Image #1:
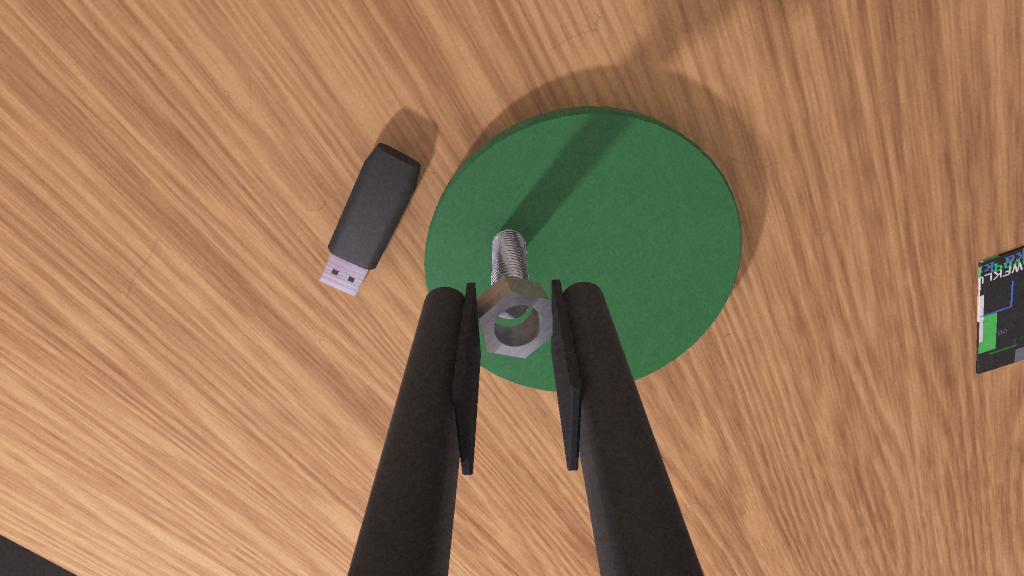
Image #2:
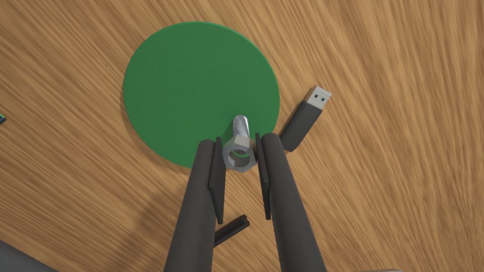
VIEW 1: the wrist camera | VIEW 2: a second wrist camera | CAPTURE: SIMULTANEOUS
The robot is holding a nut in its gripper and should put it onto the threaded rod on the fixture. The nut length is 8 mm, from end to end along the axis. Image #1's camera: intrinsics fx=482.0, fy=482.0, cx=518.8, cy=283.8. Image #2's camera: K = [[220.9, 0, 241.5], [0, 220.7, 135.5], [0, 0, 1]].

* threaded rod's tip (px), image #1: (510, 303)
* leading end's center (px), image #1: (510, 307)
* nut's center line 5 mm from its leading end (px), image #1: (515, 318)
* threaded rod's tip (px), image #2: (241, 147)
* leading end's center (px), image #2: (241, 148)
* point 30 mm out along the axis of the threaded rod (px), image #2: (243, 185)
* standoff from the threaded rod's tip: 1.6 mm
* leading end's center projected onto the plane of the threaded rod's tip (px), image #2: (241, 147)
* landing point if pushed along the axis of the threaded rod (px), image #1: (510, 303)

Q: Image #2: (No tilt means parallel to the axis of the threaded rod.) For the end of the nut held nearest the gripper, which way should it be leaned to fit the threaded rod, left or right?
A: right

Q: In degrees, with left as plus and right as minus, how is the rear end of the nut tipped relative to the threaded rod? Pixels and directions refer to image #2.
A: +11°

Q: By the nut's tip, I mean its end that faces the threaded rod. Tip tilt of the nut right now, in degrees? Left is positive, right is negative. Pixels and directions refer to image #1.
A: +11°
